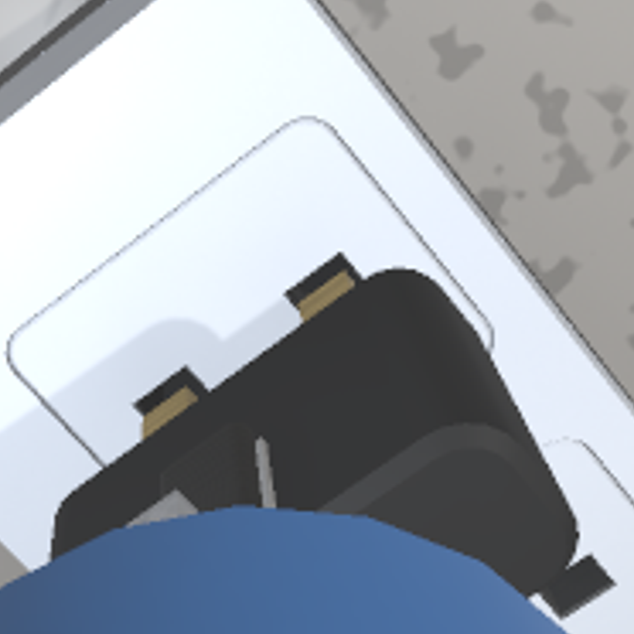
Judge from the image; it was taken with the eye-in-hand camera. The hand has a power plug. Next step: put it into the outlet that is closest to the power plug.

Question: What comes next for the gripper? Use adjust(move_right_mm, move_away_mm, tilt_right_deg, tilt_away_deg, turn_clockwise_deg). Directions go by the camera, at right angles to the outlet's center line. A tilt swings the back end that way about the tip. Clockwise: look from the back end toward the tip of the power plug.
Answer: adjust(-0.1, 0.5, 0, 0, 0)
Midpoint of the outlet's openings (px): (249, 347)
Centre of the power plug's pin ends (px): (252, 356)
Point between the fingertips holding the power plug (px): (282, 539)
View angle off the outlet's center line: 25°
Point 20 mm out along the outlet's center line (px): (262, 433)
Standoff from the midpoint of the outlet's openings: 3.3 mm
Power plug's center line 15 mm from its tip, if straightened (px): (261, 420)
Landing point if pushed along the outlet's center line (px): (250, 343)
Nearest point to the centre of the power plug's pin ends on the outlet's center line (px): (251, 360)
